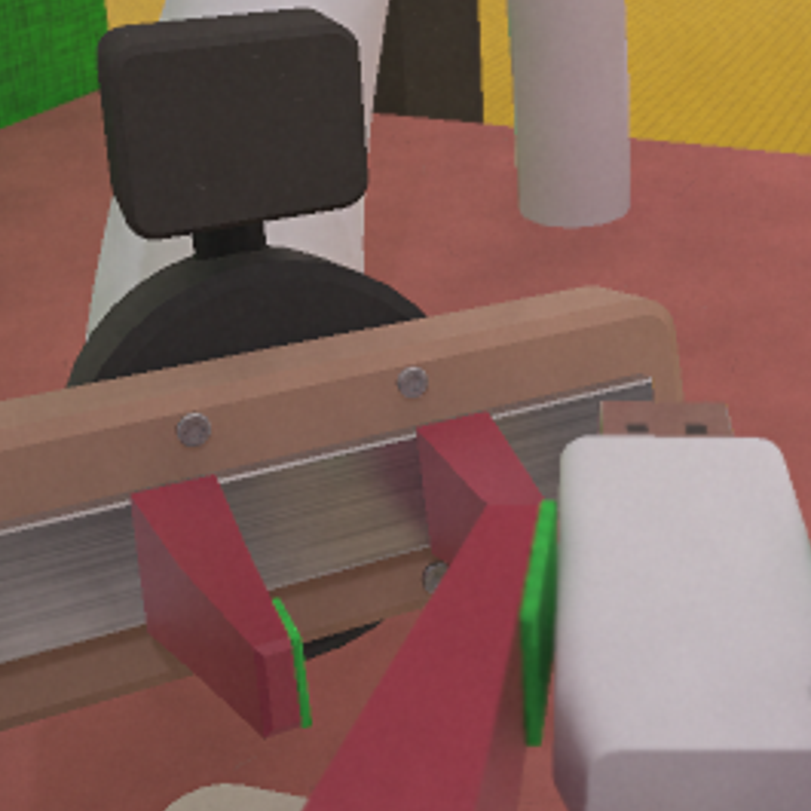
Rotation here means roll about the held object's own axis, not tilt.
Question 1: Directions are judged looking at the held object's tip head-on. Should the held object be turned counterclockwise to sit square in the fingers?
no
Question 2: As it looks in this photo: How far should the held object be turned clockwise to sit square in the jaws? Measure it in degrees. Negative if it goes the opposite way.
-3
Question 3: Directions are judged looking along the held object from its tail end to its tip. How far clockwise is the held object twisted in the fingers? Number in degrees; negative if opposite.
+3
